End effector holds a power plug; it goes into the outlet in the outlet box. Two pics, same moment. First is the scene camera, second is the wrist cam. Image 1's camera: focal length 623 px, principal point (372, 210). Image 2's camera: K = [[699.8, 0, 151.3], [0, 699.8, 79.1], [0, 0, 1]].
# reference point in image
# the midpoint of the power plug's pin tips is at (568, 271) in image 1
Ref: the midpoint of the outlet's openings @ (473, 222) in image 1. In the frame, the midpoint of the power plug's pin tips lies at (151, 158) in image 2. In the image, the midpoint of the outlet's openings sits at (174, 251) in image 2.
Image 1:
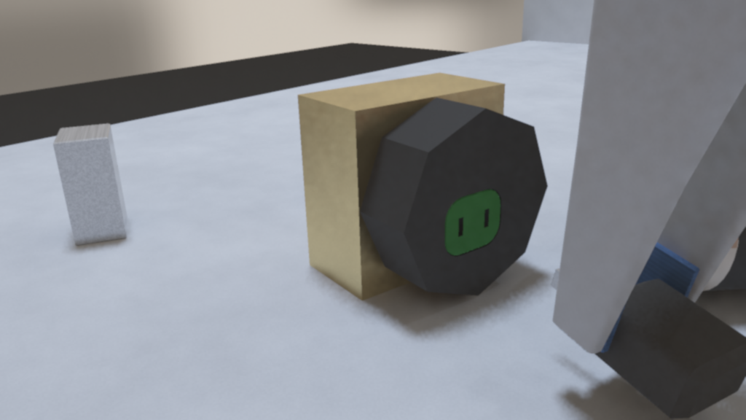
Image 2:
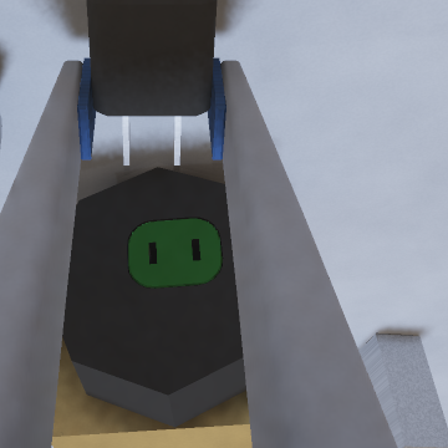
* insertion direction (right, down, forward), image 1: [-0.59, -0.28, 0.76]
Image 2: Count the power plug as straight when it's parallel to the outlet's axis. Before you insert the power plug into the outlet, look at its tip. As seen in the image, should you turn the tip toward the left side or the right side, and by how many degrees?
The right side, 6.4 degrees
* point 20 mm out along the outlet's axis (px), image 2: (169, 214)
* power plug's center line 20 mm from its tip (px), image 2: (151, 95)
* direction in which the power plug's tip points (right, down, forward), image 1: [-0.50, -0.48, 0.72]
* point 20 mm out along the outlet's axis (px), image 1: (516, 240)
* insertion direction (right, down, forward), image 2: [0.09, 0.68, 0.72]
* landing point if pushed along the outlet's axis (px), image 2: (163, 237)
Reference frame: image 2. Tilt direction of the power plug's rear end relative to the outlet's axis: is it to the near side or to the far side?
far side
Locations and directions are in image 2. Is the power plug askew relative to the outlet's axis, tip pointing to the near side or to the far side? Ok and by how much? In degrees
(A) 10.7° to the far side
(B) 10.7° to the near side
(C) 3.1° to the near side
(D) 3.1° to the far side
B
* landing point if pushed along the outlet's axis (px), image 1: (479, 232)
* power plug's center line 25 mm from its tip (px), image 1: (632, 319)
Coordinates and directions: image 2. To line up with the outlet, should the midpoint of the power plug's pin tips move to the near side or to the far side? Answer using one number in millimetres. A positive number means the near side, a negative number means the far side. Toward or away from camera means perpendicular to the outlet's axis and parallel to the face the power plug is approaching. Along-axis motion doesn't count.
+5
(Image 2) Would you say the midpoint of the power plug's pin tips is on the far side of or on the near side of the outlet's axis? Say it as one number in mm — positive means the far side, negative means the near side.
+5
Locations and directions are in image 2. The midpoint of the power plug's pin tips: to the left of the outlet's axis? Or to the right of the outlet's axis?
left
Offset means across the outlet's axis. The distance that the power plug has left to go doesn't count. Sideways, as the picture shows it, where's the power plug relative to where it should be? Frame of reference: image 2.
Too far left
